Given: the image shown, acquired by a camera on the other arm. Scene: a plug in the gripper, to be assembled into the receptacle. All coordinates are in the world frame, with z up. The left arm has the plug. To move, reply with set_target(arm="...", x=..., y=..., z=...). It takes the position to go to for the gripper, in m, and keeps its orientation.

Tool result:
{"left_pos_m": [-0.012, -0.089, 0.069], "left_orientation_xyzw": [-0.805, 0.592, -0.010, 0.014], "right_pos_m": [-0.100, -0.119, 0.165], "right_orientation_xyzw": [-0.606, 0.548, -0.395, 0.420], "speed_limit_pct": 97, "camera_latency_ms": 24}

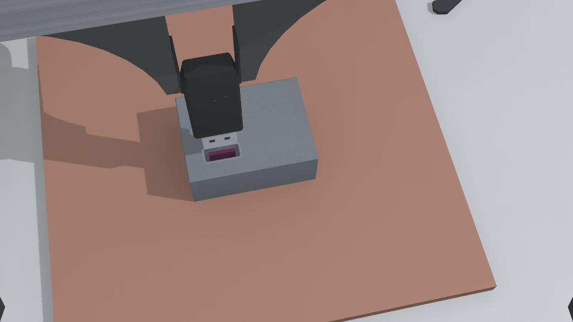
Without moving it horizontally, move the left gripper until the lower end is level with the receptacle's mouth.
set_target(arm="left", x=-0.012, y=-0.089, z=0.062)
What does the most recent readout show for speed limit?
97%
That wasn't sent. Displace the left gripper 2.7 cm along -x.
set_target(arm="left", x=-0.039, y=-0.089, z=0.069)
